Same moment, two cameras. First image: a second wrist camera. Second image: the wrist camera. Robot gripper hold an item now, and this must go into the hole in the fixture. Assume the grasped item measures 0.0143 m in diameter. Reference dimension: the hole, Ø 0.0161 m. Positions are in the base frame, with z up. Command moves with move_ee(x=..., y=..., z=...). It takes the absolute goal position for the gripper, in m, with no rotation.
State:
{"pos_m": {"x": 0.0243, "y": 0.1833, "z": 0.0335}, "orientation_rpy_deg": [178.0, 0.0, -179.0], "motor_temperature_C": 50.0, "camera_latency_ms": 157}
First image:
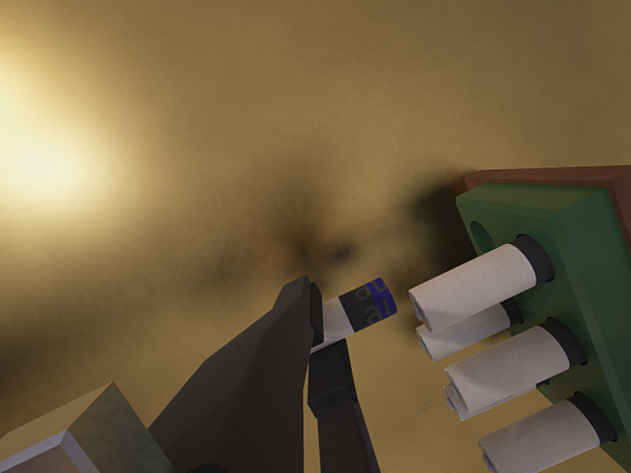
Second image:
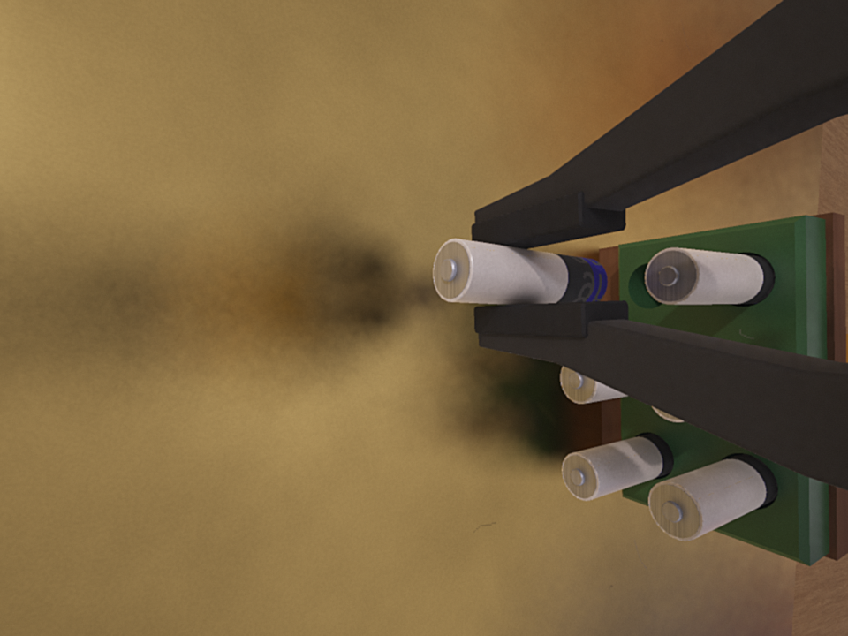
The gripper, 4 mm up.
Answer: move_ee(x=0.0243, y=0.1833, z=0.0375)
